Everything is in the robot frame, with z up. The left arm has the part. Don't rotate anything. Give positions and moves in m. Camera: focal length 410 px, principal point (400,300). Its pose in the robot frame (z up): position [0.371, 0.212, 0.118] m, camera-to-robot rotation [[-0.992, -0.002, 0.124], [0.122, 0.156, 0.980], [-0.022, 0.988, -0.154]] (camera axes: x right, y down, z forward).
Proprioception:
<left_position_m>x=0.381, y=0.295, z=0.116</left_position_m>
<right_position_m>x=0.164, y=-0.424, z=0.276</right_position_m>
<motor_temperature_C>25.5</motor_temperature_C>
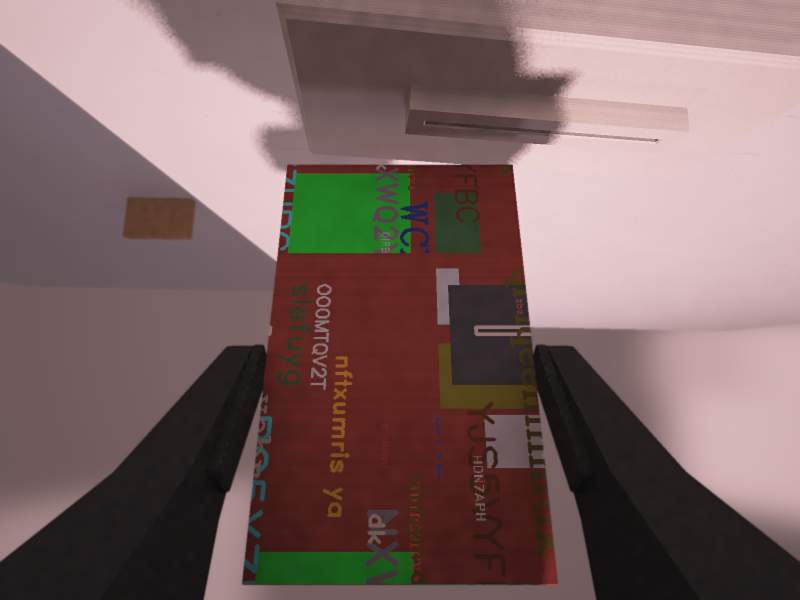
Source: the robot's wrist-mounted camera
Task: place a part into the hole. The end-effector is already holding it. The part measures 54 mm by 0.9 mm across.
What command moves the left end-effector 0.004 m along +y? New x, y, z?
x=0.381, y=0.299, z=0.116

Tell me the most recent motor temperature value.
25.5 C

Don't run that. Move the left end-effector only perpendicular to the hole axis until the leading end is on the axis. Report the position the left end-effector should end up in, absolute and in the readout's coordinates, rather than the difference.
x=0.348, y=0.292, z=0.116
